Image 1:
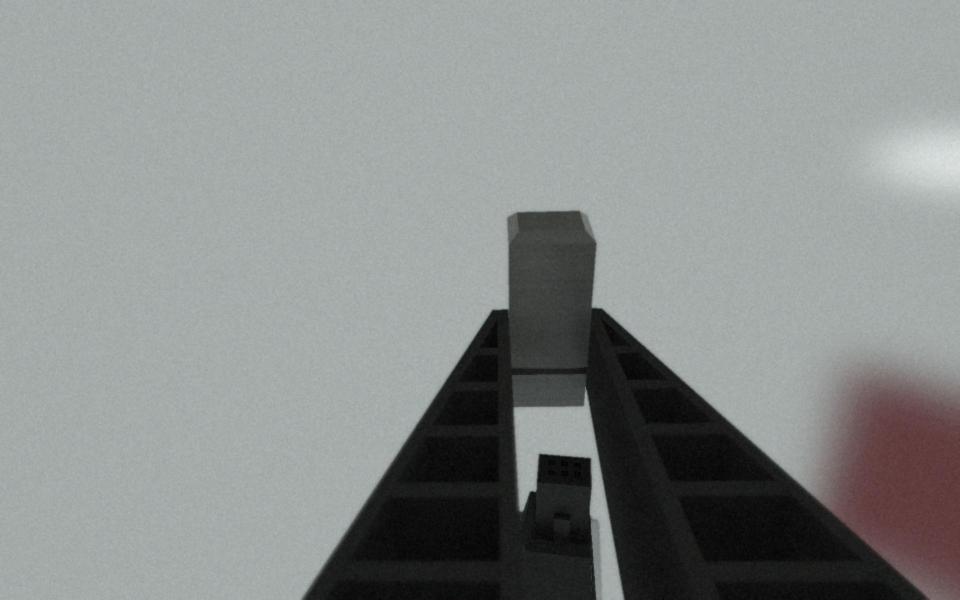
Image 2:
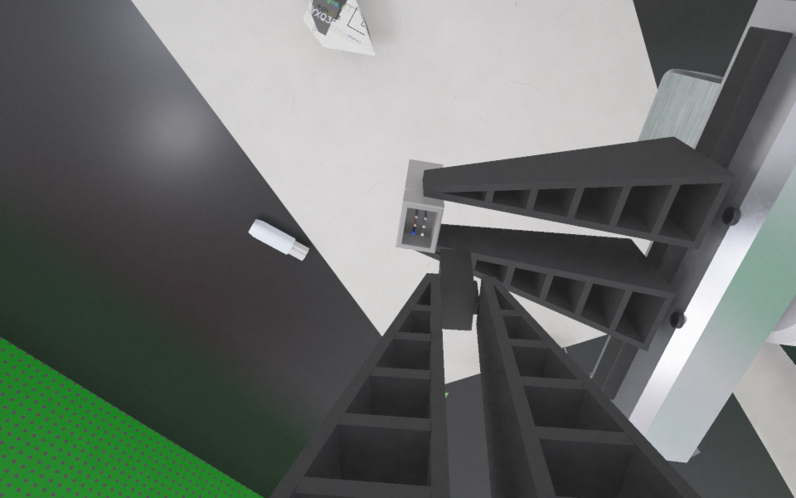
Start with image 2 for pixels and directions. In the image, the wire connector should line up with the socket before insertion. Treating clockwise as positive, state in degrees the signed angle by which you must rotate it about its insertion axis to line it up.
+7°
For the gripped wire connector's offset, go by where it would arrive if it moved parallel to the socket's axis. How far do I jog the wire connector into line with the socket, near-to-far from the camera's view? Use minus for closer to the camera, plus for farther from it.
-5.1 mm
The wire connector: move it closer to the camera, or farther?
Closer
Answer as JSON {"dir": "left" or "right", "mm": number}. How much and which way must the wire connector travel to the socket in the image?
{"dir": "left", "mm": 9.2}
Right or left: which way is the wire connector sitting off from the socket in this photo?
right
